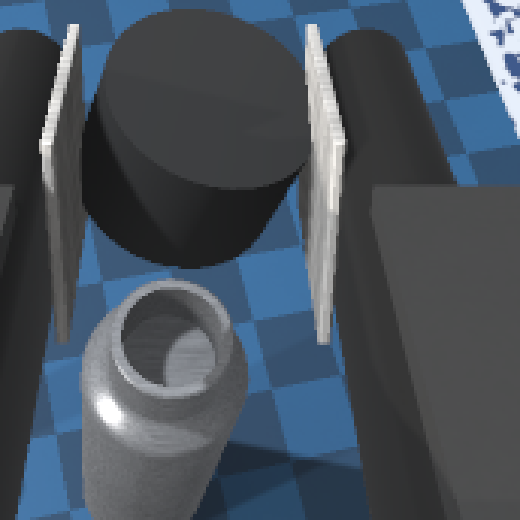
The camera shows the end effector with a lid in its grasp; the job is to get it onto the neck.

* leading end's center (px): (173, 180)
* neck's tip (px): (172, 336)
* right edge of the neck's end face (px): (234, 347)
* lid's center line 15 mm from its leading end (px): (214, 95)
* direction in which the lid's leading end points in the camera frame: [-0.28, 0.58, 0.77]
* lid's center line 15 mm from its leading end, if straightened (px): (184, 109)
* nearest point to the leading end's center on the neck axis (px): (201, 196)
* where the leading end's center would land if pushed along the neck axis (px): (152, 323)
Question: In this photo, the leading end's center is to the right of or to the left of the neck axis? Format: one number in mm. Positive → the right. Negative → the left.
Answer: -3.2
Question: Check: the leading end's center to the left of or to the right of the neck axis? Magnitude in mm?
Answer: left, 3.2 mm
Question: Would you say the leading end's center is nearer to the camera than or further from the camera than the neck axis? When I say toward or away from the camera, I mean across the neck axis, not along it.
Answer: further
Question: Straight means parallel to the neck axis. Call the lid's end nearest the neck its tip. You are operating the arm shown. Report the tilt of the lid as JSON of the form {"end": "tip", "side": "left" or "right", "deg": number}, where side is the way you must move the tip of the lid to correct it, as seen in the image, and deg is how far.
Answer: {"end": "tip", "side": "right", "deg": 10}
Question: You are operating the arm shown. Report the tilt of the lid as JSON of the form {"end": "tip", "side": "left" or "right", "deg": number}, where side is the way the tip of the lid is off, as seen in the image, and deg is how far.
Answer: {"end": "tip", "side": "left", "deg": 10}
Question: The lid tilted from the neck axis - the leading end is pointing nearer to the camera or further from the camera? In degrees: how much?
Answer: nearer, 9 degrees
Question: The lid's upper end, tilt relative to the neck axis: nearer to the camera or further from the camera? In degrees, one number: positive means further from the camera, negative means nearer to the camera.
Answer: 9
